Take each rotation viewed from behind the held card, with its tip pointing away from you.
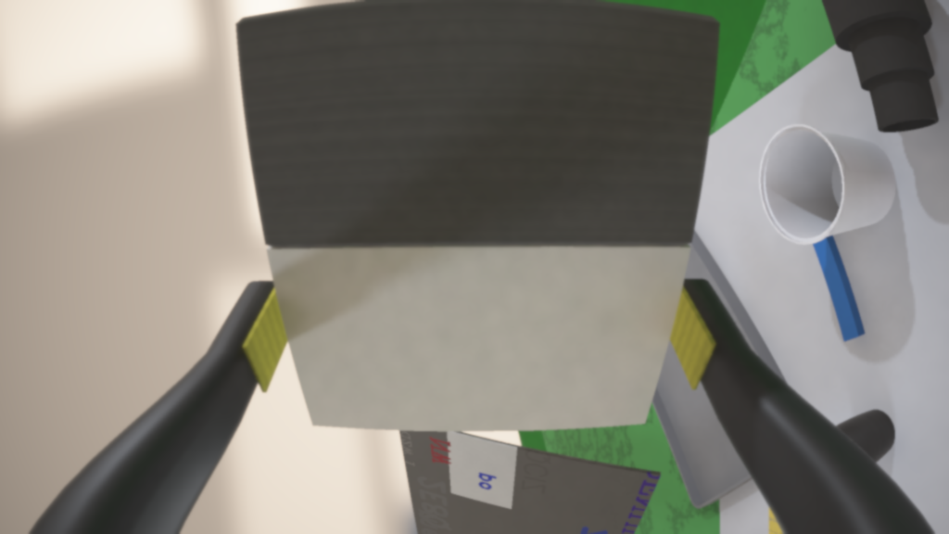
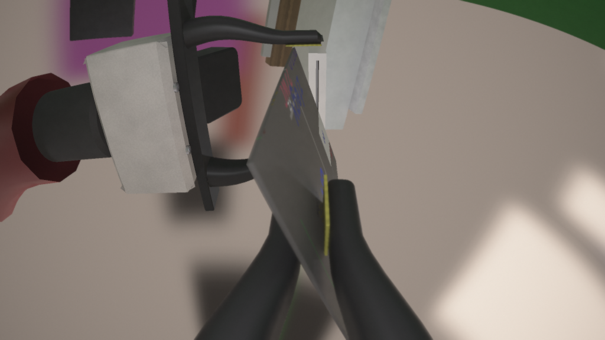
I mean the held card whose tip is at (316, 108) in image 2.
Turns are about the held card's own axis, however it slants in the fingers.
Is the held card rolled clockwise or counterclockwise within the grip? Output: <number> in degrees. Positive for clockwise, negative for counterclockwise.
-19.1
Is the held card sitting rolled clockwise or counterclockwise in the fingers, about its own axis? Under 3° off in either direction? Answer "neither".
Counterclockwise
